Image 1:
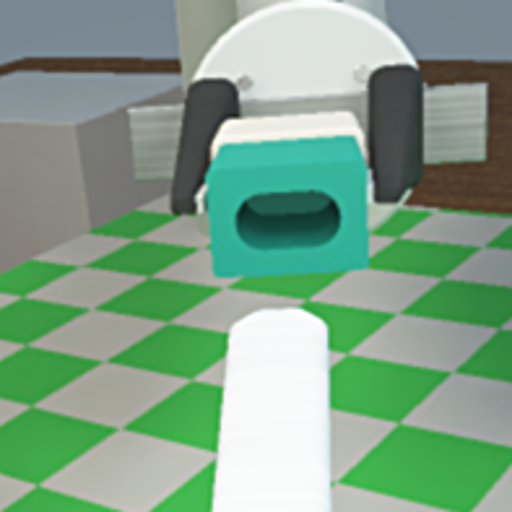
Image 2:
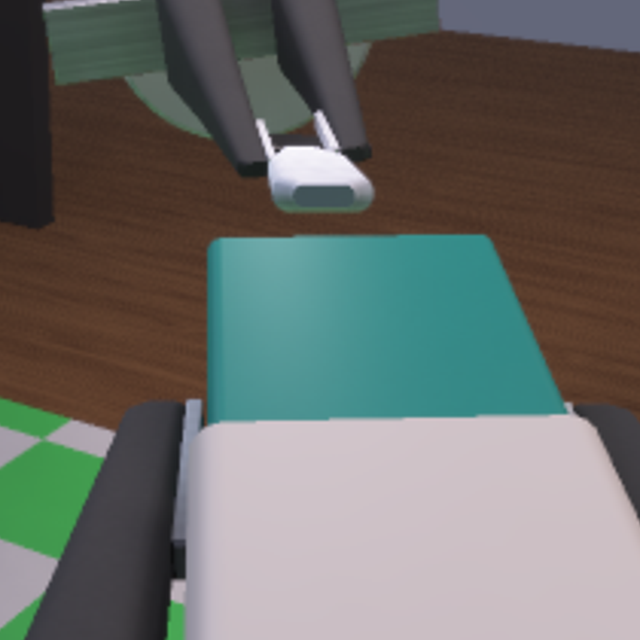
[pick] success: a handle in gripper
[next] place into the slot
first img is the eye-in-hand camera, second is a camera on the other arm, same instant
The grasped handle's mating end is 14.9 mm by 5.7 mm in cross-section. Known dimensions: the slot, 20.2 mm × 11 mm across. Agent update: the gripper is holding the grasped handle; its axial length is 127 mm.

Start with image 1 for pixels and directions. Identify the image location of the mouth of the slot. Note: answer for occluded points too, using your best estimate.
(287,220)
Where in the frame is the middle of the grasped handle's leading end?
(279,319)
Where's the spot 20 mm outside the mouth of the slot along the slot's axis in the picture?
(287,243)
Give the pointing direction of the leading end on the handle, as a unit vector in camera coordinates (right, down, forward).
[0.09, -0.64, 0.76]
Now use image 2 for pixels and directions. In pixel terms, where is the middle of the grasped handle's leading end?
(324,195)
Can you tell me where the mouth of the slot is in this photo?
(348,323)
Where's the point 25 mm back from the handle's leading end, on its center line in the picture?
(315,179)
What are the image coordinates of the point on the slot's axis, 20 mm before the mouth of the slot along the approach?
(332,242)
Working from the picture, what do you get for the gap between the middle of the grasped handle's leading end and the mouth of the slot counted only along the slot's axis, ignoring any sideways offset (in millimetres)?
47.0
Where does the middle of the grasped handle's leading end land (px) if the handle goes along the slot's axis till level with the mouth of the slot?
(358,368)
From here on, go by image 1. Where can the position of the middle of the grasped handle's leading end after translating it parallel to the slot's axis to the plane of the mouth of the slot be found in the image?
(282,250)
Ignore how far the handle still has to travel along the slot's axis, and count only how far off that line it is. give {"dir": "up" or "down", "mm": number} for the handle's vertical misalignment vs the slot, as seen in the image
{"dir": "down", "mm": 5.8}
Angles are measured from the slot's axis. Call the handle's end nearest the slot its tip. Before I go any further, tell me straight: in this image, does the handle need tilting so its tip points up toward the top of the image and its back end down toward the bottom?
No
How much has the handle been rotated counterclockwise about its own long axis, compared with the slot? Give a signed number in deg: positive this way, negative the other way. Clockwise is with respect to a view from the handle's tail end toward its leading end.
1
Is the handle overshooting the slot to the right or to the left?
left
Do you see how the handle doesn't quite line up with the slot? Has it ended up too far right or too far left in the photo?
It's ended up too far left.
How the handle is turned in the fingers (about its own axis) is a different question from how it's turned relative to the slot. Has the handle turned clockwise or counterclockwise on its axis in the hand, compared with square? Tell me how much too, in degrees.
9° counterclockwise
